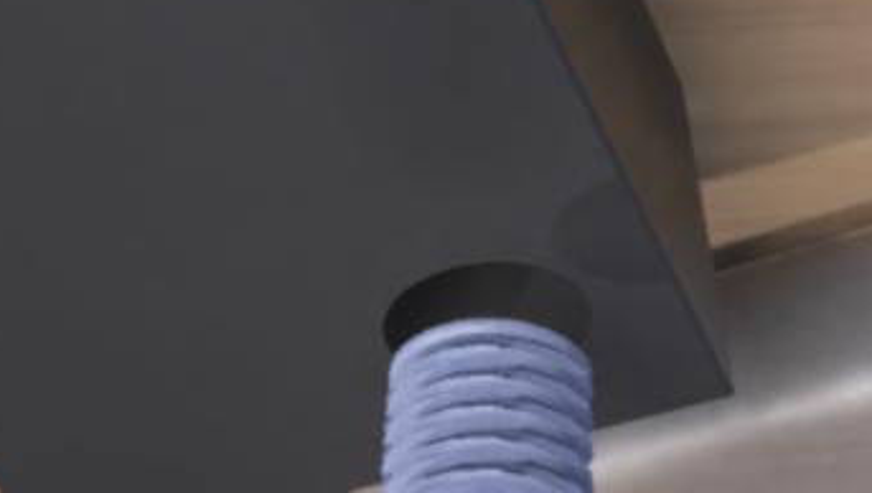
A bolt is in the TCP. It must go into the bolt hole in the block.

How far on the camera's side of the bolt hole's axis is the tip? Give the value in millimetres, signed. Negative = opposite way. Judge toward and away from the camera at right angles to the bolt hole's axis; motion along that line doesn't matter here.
10.0
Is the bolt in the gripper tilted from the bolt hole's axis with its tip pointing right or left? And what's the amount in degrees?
right, 5 deg
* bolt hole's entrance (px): [487, 324]
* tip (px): [491, 371]
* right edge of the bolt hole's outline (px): [592, 314]
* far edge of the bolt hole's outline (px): [492, 381]
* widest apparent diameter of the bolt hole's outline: 209 px
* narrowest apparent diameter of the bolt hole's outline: 119 px
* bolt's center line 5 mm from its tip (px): [488, 449]
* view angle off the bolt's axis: 57 deg
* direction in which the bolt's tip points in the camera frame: [0.00, -0.70, 0.71]
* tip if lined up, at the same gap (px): [498, 463]
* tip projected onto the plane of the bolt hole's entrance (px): [479, 230]
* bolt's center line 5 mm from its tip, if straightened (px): [497, 449]
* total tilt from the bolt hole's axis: 5 deg
